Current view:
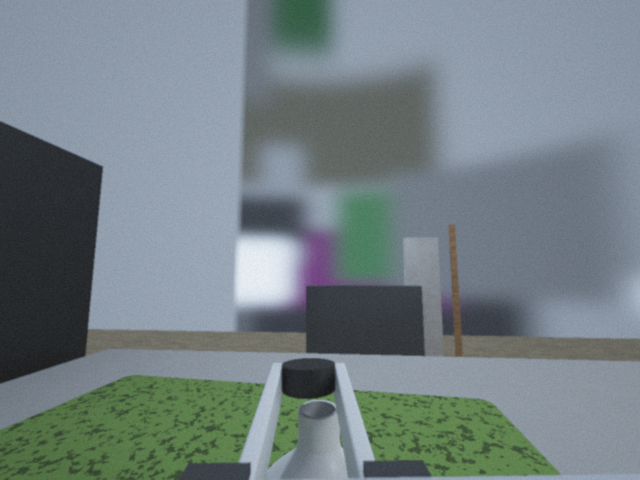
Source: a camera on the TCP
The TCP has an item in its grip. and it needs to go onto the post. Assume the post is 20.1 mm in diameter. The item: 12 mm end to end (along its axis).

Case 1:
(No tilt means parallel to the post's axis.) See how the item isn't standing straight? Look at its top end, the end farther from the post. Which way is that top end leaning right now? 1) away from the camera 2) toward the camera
1

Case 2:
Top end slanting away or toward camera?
away

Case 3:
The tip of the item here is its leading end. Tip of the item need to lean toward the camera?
No

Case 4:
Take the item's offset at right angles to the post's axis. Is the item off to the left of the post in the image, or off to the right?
It's off to the left.

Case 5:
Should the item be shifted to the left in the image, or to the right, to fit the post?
It should be shifted to the right.

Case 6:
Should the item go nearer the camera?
No

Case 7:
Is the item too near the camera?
Yes
